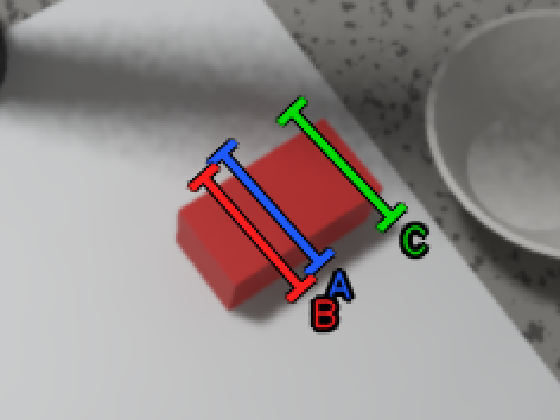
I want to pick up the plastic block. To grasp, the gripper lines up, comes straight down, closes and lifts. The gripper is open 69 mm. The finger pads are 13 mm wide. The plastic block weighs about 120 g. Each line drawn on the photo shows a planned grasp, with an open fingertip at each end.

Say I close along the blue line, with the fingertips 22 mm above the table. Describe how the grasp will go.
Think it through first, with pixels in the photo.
Open fingertips: [222, 153] and [319, 262]
Way in: clear.
The fingers overlap it by 16 mm from their tips.
Width at the pads: 43 mm
Once gripped, the pads press on it head-on.
Weight: about 120 g
Center of mass: [275, 216], 1 mm horizontally from the middle of where it's gripped
The pads can hold that.
Answer: It's held firmly, and lifts cleanly.
